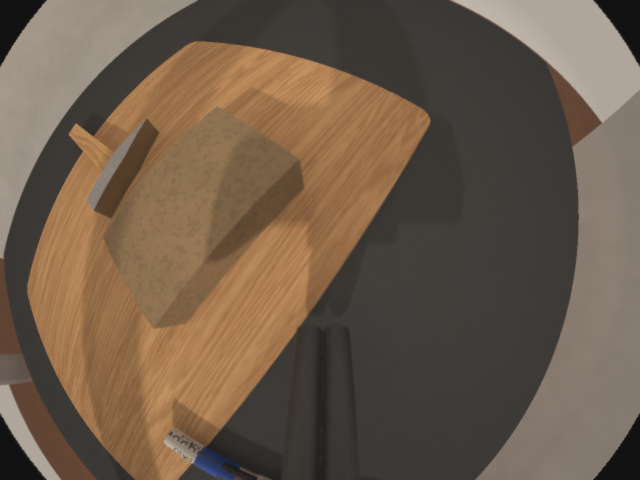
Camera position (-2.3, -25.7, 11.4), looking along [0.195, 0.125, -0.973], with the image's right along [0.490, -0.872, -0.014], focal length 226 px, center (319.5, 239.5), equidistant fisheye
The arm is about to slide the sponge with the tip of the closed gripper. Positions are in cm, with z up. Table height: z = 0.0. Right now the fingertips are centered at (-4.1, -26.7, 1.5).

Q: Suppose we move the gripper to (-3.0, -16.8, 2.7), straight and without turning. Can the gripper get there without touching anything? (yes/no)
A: no
